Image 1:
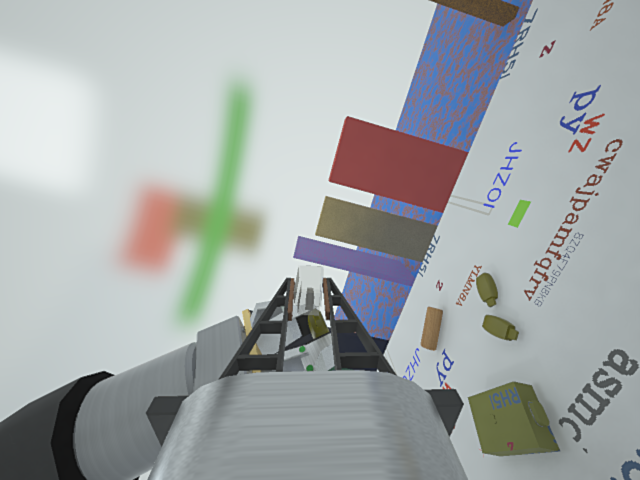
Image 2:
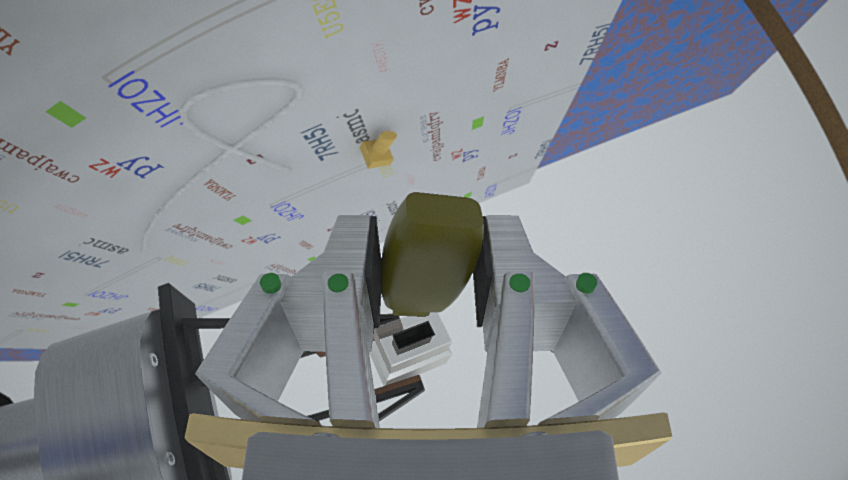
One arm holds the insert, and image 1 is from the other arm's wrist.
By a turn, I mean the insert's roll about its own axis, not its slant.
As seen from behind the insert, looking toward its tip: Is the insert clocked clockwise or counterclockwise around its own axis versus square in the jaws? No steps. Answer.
counterclockwise

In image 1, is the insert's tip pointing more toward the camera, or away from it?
toward
